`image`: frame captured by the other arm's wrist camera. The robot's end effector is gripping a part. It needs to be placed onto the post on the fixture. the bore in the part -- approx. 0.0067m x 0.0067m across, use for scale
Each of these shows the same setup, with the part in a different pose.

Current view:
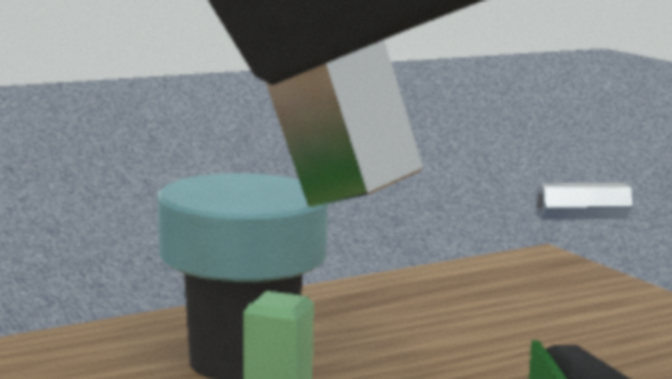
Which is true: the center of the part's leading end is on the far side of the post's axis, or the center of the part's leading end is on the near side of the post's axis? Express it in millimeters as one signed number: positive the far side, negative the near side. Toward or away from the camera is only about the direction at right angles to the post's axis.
-2.8
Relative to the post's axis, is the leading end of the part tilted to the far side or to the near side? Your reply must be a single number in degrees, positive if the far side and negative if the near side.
-5

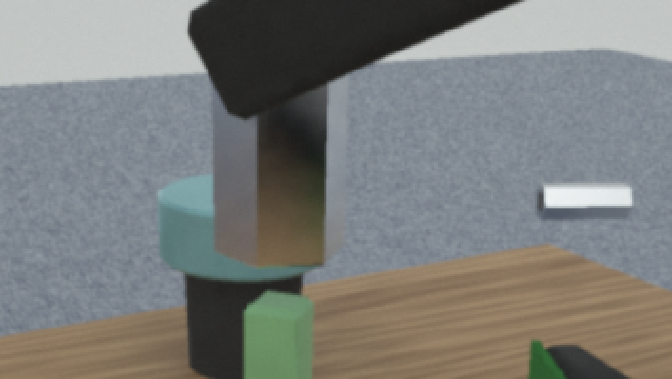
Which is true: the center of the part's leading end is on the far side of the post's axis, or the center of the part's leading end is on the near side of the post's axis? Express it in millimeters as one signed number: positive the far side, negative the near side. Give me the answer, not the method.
0.0
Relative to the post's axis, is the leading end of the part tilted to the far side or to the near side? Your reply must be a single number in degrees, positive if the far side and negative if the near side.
0
